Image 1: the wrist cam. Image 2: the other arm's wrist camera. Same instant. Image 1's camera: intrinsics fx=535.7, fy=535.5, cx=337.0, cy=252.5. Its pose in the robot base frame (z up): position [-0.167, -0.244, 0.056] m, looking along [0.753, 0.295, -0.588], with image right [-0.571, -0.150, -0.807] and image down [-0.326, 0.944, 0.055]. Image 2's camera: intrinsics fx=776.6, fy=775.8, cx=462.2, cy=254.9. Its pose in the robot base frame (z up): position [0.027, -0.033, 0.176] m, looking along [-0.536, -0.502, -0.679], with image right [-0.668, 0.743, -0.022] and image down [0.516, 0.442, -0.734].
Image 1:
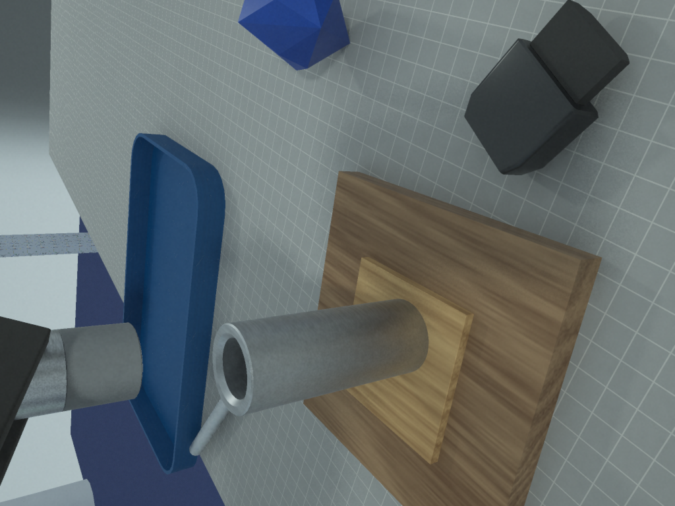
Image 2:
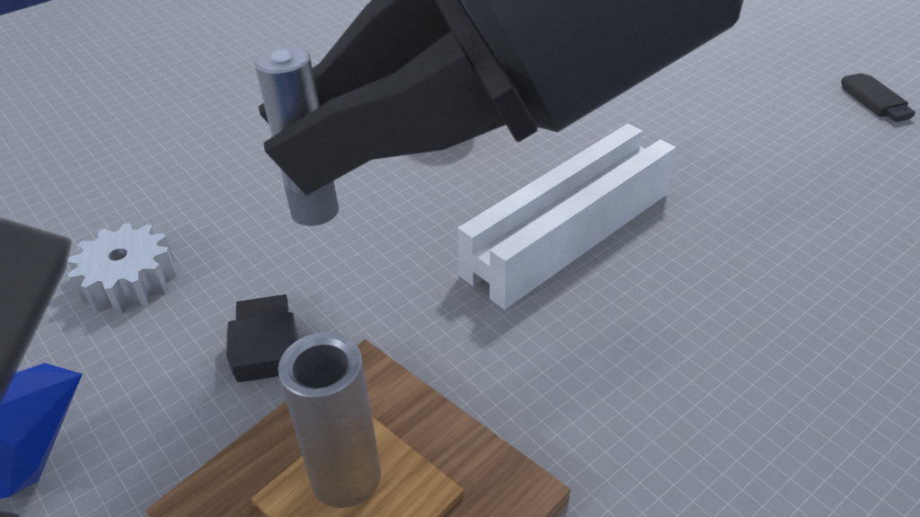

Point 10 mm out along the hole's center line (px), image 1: (194, 376)
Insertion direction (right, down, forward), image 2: [0.02, 0.73, 0.68]
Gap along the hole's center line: 32.6 mm
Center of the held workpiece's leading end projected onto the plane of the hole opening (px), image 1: (281, 335)
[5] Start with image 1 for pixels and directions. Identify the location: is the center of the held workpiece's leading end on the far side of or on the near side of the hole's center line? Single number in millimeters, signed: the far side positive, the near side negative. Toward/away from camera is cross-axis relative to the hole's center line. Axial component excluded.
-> -30.5
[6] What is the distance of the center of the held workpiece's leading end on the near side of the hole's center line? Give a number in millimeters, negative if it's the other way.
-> 30.5
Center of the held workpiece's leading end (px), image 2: (315, 212)
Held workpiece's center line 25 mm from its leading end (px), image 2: (299, 141)
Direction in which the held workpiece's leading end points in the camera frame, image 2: [0.05, 0.76, 0.65]
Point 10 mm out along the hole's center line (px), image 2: (314, 340)
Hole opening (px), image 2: (319, 362)
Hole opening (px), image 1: (230, 369)
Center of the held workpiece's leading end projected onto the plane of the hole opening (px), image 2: (330, 288)
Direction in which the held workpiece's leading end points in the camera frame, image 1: [0.79, -0.02, 0.61]
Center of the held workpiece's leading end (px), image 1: (131, 360)
